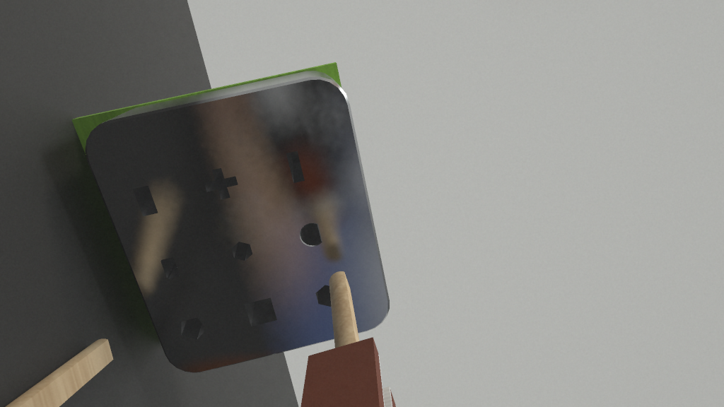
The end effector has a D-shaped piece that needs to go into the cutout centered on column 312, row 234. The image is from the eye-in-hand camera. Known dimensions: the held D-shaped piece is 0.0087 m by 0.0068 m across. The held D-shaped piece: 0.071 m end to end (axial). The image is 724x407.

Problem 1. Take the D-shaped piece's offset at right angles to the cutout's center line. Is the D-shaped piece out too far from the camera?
Yes
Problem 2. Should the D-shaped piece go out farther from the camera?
No
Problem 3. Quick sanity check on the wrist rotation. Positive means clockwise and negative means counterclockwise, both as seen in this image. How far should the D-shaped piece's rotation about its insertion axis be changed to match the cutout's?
5.5°
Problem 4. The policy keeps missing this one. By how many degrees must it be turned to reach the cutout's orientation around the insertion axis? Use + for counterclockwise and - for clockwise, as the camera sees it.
-5.5°
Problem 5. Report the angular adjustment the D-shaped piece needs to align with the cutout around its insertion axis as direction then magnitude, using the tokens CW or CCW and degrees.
CW 5.5
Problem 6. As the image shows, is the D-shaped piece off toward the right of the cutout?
Yes
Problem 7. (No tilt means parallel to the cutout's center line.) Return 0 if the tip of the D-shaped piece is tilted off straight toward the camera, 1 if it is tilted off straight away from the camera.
1
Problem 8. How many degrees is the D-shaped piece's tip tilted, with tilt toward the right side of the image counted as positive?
1.7°
